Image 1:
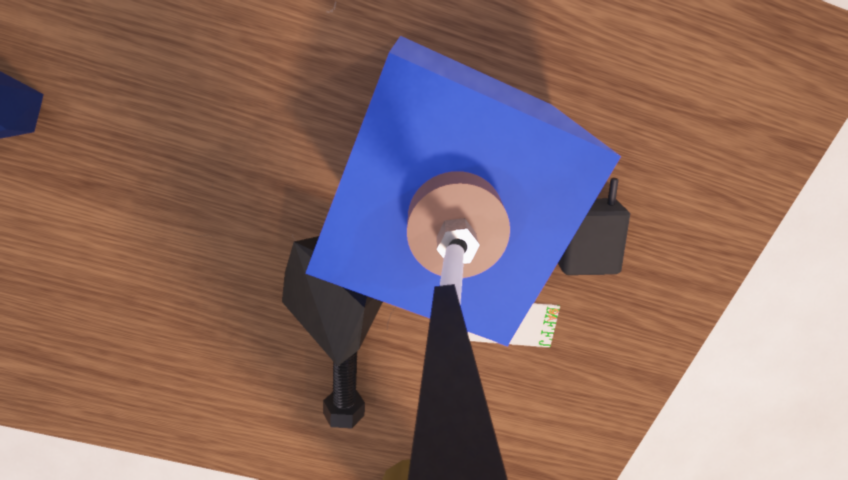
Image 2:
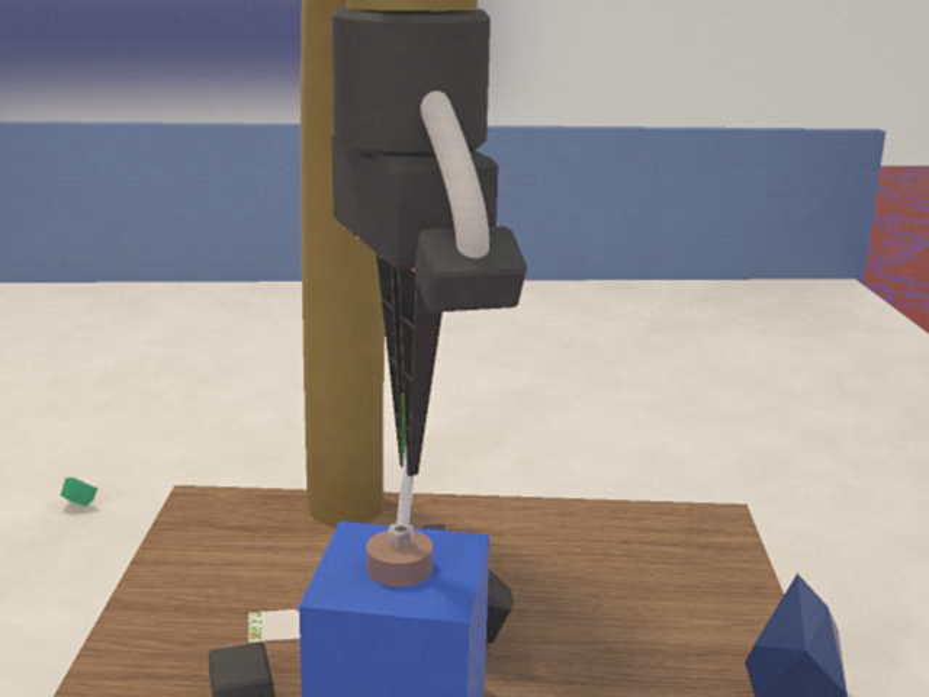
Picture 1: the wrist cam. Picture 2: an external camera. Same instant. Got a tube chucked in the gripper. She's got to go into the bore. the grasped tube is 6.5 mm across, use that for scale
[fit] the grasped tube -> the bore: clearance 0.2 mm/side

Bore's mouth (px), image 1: (458, 247)
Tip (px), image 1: (454, 253)
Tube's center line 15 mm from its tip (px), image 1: (451, 277)
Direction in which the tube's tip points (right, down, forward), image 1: [0.11, -0.47, 0.88]
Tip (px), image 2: (403, 521)
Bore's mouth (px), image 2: (400, 528)
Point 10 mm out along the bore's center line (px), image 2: (400, 512)
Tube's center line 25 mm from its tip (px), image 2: (407, 479)
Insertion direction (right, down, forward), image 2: [-0.03, 0.93, 0.36]
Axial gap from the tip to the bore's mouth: 3.9 mm
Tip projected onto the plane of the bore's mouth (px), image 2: (403, 528)
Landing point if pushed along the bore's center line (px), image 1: (453, 248)
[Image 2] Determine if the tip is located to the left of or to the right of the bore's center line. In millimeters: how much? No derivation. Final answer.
Right, 1.4 mm
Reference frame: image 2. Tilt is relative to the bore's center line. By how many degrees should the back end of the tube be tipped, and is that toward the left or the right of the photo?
6°, toward the left.
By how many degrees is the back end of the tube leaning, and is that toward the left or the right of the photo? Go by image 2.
6°, toward the right.
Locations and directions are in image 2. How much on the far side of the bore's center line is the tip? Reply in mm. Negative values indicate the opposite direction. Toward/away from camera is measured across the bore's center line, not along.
0.6
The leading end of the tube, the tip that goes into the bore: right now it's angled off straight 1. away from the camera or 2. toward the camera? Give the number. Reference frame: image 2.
2
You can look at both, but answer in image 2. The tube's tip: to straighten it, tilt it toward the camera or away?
Away, by 5°.
